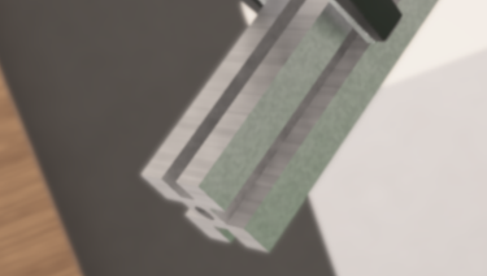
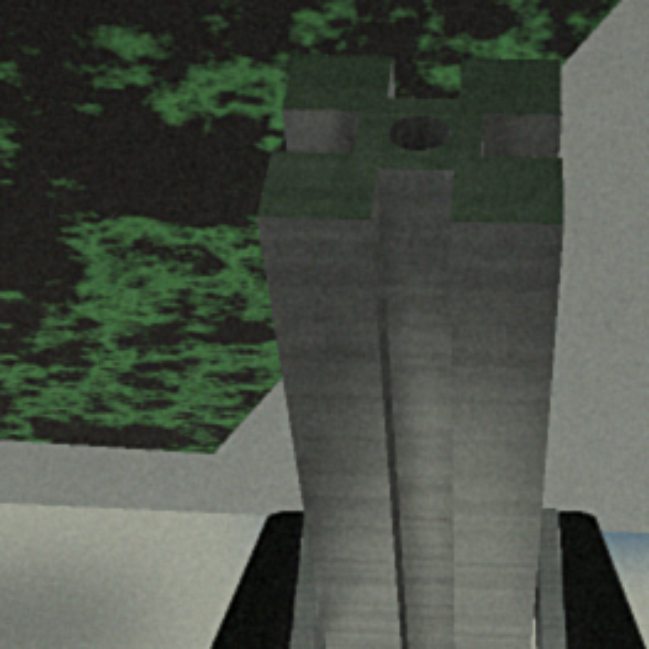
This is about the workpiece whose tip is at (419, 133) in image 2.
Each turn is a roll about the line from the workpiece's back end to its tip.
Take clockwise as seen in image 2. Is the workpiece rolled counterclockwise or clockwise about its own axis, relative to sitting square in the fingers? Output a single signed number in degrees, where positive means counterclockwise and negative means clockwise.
-2
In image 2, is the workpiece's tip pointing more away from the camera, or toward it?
Toward
